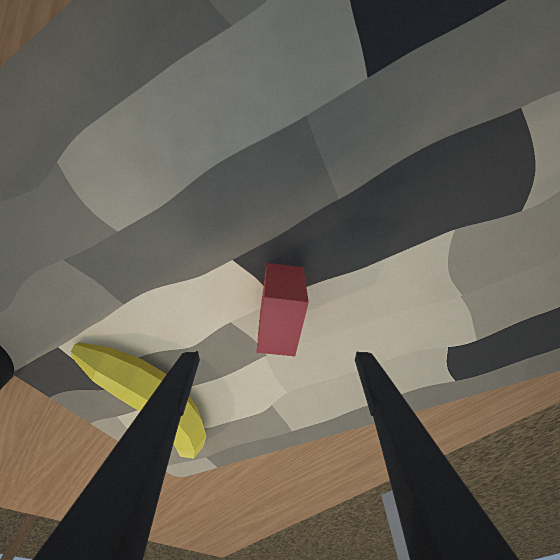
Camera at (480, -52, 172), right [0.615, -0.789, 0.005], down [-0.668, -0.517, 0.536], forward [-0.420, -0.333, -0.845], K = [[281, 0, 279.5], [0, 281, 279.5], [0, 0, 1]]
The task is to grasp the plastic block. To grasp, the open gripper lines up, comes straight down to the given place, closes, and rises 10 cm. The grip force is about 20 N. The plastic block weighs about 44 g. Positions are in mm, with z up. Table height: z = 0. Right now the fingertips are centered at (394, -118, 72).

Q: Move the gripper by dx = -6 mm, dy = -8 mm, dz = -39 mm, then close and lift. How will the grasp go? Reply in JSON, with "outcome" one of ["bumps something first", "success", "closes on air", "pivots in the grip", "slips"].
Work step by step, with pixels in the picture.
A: Open fingertips: (220, 320) and (343, 320)
Their height above the table: 34 mm
Way in: clear.
The fingers overlap it by 7 mm from their tips.
Width at the pads: 26 mm
Once gripped, the pads press on it about 5° from head-on.
Weight: about 44 g
Center of mass: (280, 308), 1 mm horizontally from the middle of where it's gripped
The pads can hold that.
Answer: {"outcome": "success"}

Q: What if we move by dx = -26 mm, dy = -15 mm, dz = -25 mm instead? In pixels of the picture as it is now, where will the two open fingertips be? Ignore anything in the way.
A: (209, 357) and (333, 358)

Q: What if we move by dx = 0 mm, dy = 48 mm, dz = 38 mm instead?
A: (44, 379) and (280, 379)

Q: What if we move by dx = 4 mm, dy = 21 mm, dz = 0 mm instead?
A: (163, 332) and (330, 332)

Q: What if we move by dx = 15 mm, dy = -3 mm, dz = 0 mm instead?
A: (219, 341) and (381, 341)
